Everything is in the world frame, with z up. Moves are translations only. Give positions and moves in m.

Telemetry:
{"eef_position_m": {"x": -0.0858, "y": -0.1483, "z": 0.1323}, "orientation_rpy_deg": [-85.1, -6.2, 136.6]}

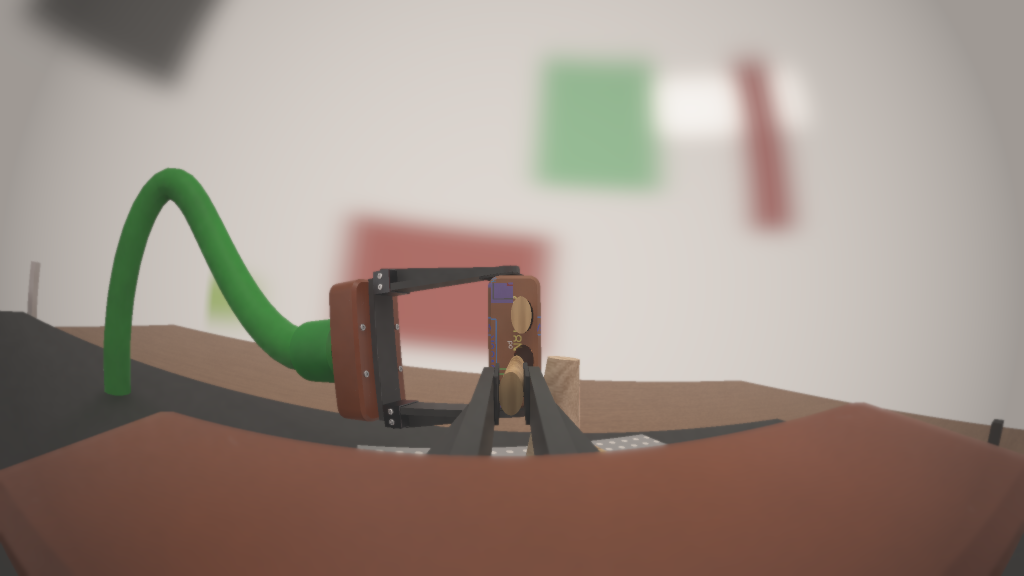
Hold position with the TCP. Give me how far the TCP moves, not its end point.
{"x": 0.0000, "y": 0.0000, "z": 0.0000}
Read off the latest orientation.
[-85.1, -6.2, 136.6]
